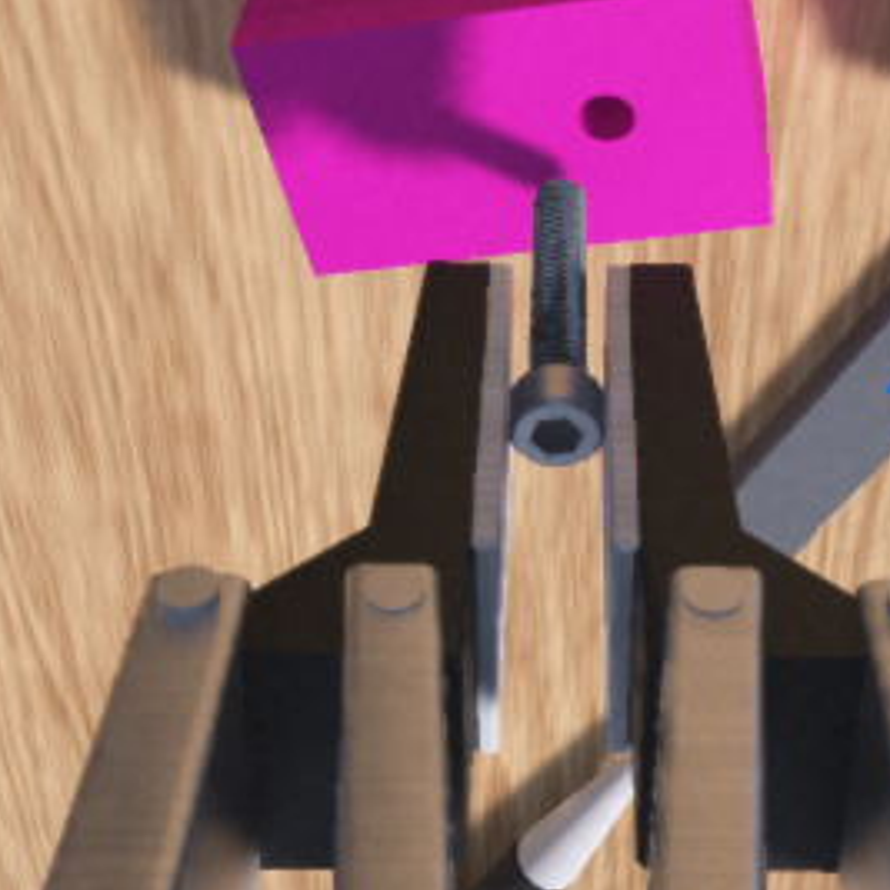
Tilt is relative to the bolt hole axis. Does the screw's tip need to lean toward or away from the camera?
It needs to lean toward the camera.
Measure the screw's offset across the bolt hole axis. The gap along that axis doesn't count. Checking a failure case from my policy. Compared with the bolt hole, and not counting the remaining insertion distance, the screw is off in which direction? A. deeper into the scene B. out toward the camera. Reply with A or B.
A
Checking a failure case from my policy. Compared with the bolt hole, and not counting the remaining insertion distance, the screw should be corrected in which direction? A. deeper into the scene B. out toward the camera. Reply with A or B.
B
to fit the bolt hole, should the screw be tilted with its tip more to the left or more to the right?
right
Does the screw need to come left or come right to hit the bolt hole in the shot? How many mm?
Right, 4.5 mm
